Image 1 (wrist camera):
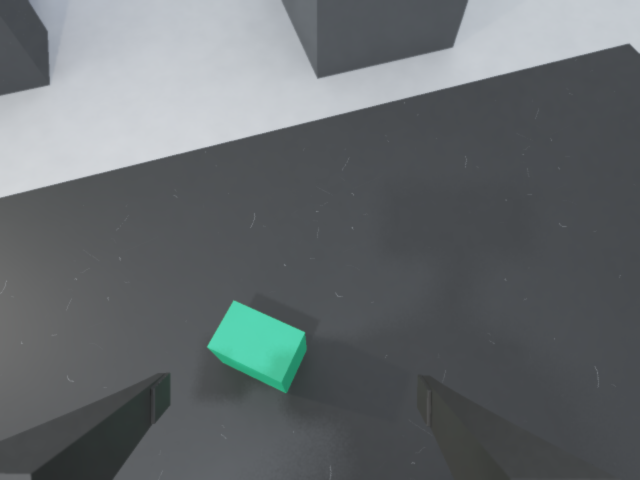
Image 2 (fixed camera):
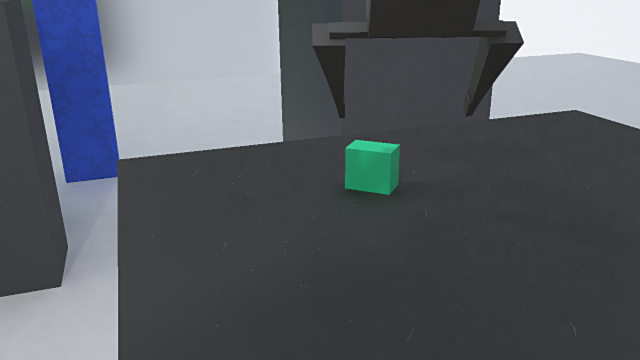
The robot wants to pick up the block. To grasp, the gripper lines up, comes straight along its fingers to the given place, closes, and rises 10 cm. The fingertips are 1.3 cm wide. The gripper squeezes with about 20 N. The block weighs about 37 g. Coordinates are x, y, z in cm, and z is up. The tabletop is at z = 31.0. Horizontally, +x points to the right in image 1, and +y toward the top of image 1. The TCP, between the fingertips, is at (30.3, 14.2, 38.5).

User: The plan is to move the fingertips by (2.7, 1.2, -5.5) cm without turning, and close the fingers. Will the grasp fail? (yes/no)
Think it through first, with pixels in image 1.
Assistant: Open fingertips: (259, 380) and (443, 381)
Their height above the table: 1.9 cm
Way in: a finger hits the block at (257, 372).
Answer: yes

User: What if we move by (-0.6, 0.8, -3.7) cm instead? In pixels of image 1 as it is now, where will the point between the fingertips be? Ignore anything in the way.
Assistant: (286, 382)

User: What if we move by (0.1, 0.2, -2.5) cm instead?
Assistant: (299, 393)

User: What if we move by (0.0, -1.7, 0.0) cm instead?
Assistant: (292, 438)

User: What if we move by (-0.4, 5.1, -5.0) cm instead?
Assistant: (294, 305)

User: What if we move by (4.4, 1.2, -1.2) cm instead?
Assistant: (399, 364)

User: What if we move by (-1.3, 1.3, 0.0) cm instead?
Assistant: (261, 356)

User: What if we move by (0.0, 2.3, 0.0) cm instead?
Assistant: (295, 330)
